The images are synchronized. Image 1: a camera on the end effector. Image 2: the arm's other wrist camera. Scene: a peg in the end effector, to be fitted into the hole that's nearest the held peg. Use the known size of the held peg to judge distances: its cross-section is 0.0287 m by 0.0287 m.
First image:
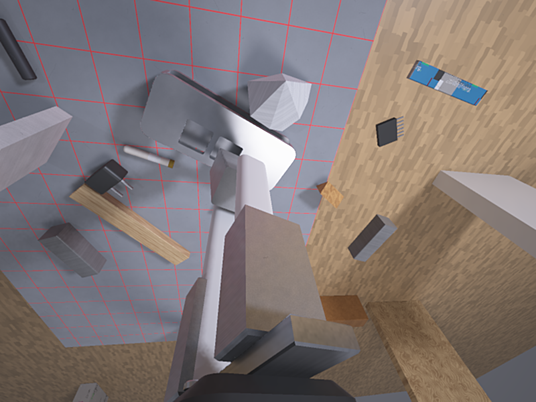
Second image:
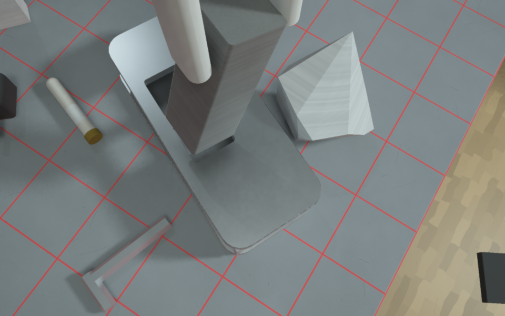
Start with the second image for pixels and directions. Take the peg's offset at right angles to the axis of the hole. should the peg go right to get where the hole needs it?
yes

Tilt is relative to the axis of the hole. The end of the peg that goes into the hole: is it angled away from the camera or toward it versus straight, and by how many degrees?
Toward the camera, 7°

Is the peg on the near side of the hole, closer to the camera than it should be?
Yes

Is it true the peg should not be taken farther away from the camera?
No

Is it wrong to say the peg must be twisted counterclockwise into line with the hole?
Yes

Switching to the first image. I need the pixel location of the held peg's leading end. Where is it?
[227, 165]

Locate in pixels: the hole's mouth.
[226, 153]

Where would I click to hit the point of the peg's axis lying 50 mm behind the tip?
[232, 178]

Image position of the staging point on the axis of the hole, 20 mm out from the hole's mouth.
[225, 160]

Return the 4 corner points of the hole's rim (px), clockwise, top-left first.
[220, 135], [243, 148], [231, 168], [208, 157]

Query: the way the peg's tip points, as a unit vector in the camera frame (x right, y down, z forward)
[-0.25, -0.35, 0.90]

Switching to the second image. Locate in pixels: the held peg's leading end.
[200, 124]

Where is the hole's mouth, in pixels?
[203, 132]

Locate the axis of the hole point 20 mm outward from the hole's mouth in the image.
[201, 119]

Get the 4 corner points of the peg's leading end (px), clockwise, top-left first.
[164, 115], [206, 95], [235, 133], [193, 156]

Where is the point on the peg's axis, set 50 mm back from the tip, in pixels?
[218, 68]

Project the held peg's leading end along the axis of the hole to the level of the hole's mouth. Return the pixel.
[202, 139]

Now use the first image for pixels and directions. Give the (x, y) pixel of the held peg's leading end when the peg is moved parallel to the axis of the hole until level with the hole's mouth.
[228, 156]
